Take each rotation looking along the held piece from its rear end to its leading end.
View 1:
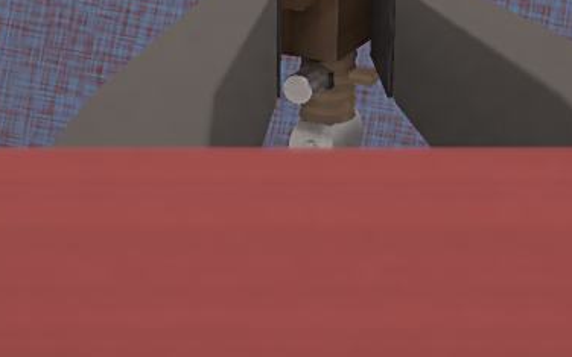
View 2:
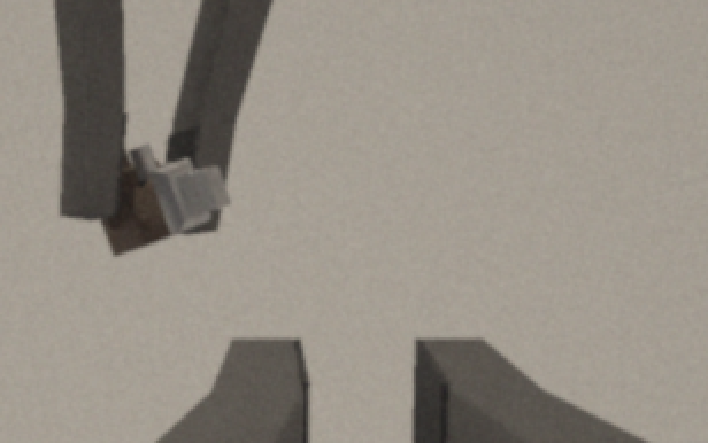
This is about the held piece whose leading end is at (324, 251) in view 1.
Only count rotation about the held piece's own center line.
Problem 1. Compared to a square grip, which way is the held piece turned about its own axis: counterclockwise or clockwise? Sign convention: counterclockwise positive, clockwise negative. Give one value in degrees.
-28
